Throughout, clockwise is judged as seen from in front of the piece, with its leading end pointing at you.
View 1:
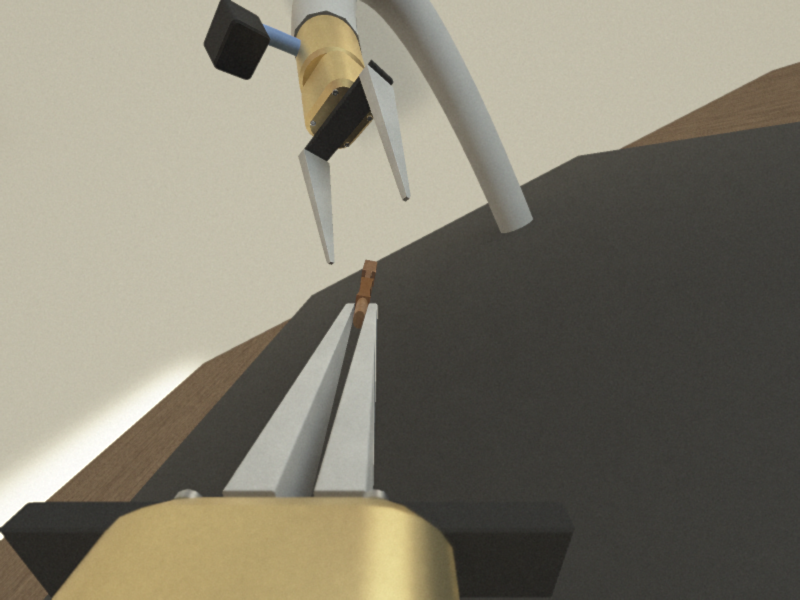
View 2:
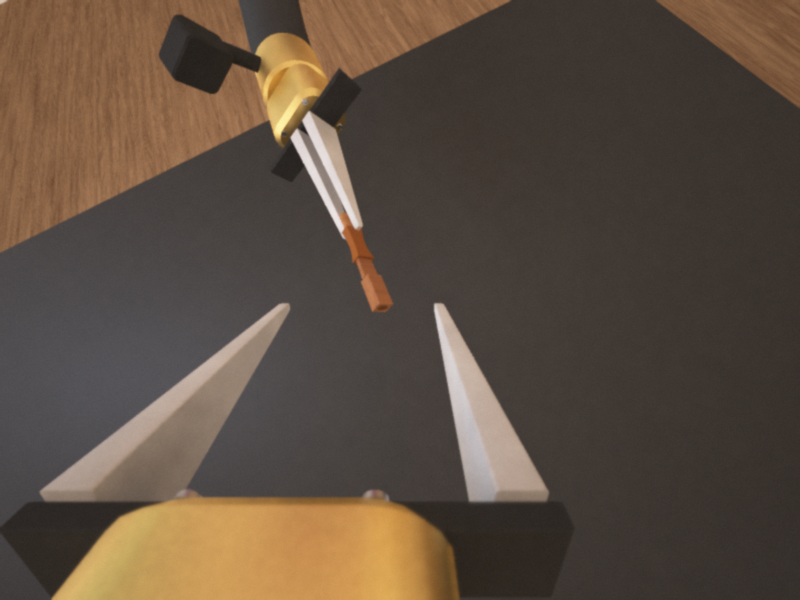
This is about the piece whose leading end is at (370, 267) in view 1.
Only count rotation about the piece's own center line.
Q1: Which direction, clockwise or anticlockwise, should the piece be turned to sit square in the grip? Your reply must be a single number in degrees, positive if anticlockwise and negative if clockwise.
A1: -11
